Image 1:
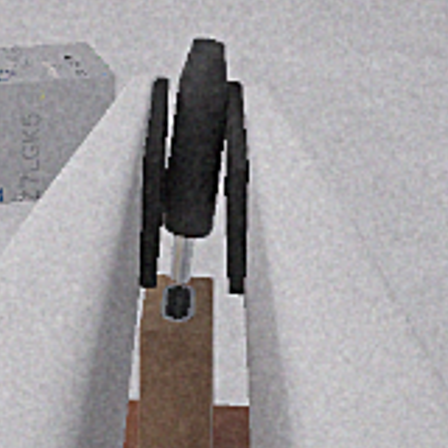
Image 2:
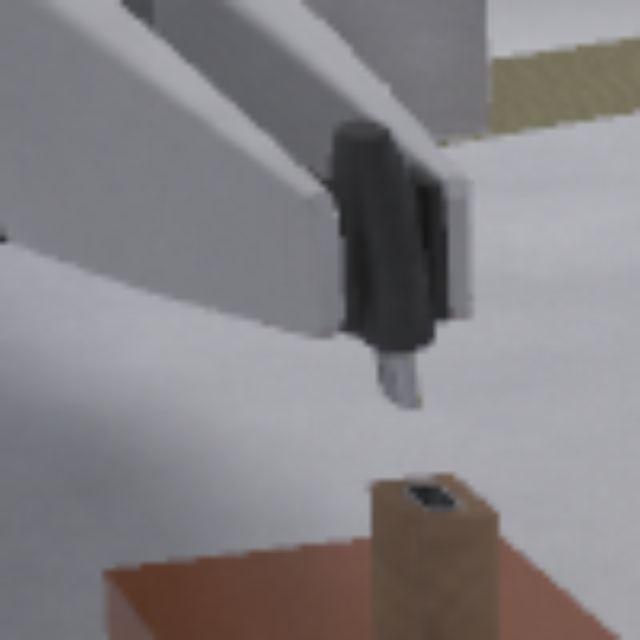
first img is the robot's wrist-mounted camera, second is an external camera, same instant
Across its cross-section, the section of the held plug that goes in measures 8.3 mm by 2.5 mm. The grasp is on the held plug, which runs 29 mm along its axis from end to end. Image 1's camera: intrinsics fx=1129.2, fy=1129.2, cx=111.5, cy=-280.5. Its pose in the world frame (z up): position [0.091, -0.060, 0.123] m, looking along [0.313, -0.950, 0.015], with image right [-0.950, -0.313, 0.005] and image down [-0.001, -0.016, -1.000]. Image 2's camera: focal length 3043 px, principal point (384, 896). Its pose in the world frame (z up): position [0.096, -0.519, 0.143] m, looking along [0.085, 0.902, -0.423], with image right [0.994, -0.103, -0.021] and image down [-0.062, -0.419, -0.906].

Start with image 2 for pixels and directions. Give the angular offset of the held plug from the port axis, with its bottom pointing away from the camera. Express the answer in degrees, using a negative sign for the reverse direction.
3
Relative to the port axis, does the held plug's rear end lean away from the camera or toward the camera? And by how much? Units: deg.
3 degrees toward
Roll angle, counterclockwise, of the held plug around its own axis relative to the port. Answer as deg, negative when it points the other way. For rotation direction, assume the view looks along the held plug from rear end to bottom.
1
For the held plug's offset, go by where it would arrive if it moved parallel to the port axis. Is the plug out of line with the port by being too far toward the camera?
No
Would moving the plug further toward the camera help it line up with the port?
Yes
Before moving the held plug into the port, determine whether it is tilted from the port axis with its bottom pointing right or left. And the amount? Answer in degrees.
7 degrees right
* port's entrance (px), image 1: (178, 302)
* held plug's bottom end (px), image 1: (180, 269)
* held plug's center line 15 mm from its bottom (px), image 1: (195, 154)
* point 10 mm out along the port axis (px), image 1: (178, 229)
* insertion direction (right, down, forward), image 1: [-0.01, 1.00, -0.01]
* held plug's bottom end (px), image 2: (401, 400)
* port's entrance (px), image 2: (433, 497)
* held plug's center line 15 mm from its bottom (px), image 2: (381, 263)
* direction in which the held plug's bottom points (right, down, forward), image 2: [0.14, 0.88, 0.46]
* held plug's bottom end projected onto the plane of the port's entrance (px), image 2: (402, 476)
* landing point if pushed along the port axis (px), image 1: (179, 334)
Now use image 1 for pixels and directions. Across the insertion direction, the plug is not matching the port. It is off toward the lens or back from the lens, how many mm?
Toward the lens, 8.3 mm.
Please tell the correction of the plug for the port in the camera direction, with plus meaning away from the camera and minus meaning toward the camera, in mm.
+8.3 mm
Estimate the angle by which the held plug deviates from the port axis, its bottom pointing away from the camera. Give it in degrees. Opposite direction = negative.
0
